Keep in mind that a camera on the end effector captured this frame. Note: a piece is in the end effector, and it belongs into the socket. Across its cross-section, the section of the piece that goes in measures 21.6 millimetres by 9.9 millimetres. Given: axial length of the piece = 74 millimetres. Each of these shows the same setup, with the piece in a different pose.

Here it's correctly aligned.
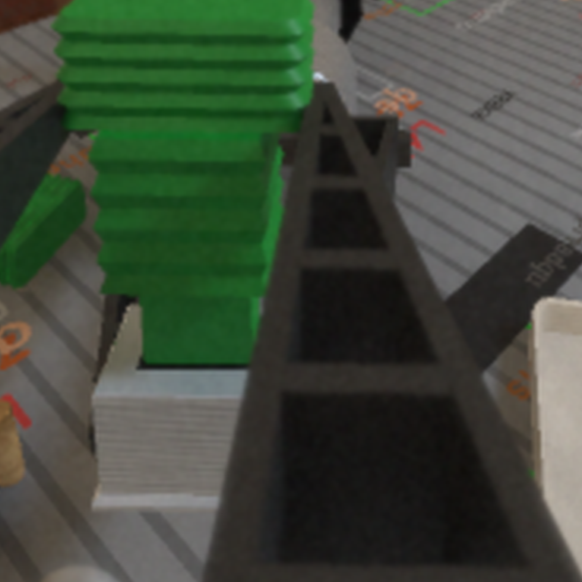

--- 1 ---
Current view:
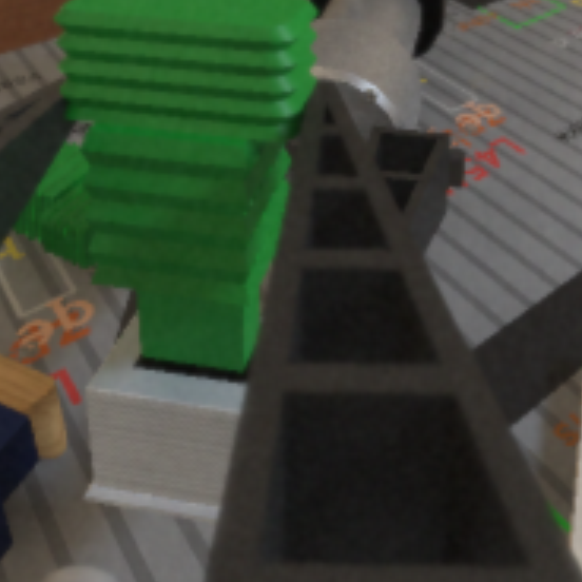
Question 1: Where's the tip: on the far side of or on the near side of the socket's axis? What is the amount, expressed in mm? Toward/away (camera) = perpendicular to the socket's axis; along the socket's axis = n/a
0.1 mm to the far side

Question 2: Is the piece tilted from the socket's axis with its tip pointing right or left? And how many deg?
0.4 deg left

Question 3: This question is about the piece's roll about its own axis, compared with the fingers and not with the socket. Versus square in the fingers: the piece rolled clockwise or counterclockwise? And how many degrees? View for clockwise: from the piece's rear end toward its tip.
9.9 deg clockwise

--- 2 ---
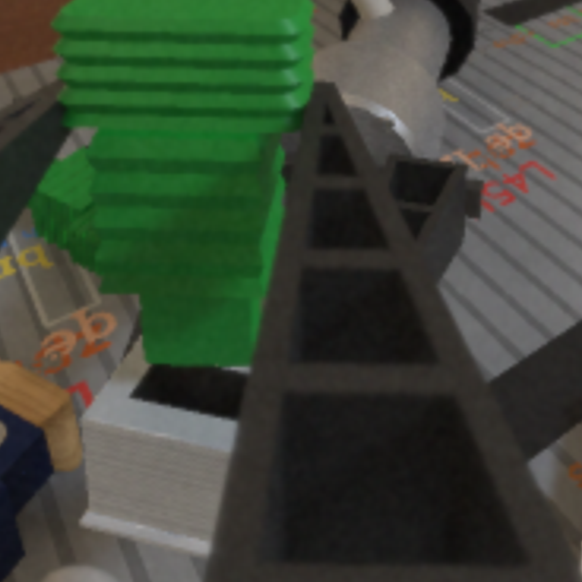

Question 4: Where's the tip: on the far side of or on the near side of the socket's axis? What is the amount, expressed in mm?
0.1 mm to the far side

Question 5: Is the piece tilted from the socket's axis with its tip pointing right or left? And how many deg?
0.1 deg right

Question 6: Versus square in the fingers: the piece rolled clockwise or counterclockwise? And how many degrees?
2.0 deg clockwise

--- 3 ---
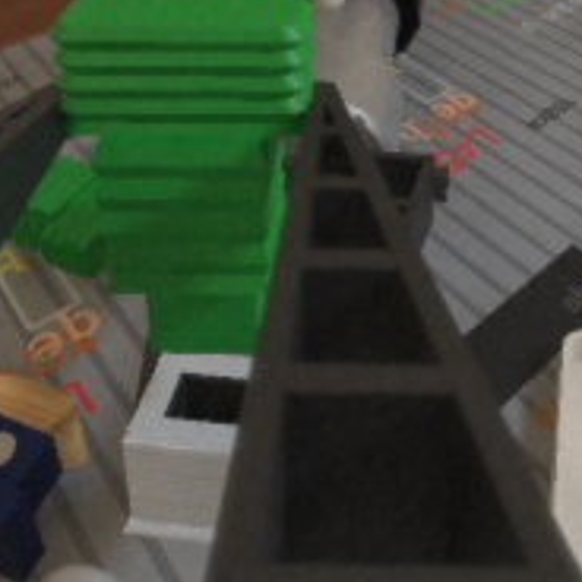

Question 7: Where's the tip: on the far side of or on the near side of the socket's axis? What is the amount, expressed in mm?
5.4 mm to the near side

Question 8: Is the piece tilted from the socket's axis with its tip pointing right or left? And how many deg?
0.0 deg

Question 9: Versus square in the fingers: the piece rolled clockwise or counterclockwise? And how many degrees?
0.0 deg

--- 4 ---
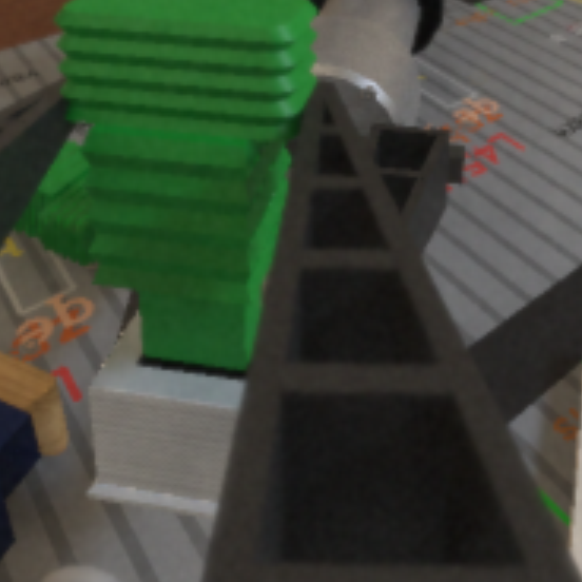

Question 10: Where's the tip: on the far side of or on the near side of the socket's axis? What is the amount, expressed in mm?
0.0 mm

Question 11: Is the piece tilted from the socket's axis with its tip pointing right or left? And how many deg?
0.2 deg left

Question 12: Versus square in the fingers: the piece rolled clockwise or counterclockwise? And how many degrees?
9.6 deg clockwise
